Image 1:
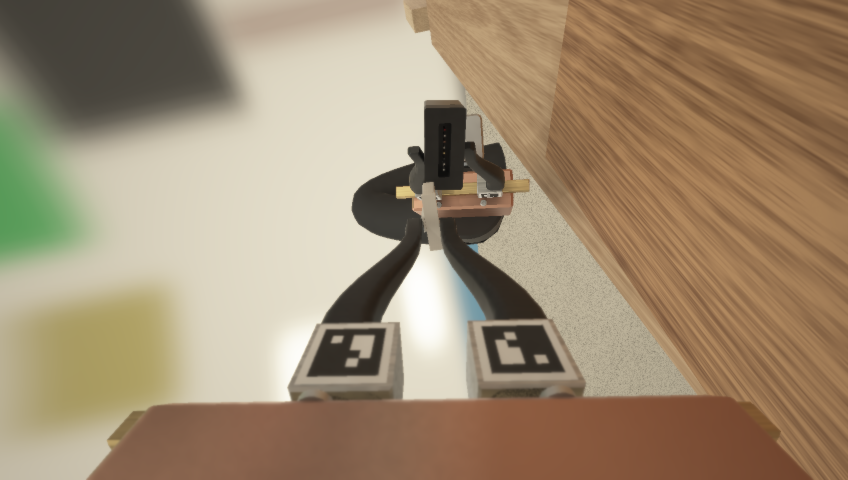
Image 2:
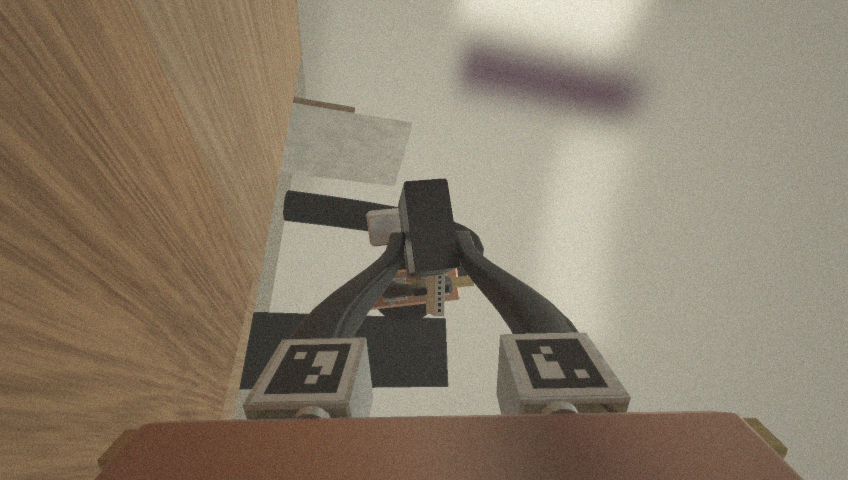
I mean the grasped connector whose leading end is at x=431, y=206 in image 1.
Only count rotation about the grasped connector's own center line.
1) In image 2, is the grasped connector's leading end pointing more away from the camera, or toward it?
toward
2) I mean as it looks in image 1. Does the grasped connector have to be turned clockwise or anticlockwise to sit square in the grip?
clockwise
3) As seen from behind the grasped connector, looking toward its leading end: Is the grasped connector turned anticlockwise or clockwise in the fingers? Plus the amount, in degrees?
anticlockwise, 7°
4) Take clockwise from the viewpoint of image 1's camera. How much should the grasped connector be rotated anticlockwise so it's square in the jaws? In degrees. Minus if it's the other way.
-7
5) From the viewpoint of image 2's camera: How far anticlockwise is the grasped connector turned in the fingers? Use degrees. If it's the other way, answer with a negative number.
-7
